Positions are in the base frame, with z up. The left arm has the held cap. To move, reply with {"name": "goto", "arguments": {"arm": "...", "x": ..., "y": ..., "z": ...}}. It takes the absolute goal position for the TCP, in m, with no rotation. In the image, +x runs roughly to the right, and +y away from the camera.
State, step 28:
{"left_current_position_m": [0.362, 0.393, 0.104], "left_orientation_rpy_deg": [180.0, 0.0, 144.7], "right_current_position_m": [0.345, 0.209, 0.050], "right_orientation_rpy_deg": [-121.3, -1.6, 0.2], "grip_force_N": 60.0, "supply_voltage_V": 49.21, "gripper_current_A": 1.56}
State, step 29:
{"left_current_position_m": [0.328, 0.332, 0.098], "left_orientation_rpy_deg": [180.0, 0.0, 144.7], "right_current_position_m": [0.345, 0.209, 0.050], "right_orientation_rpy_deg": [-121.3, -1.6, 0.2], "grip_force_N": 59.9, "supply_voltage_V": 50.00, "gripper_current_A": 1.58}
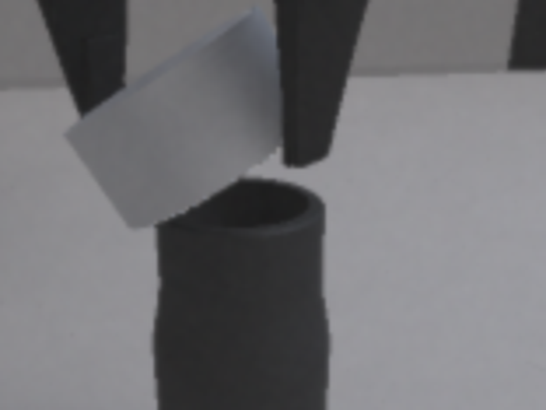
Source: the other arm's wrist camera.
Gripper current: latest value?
1.58 A
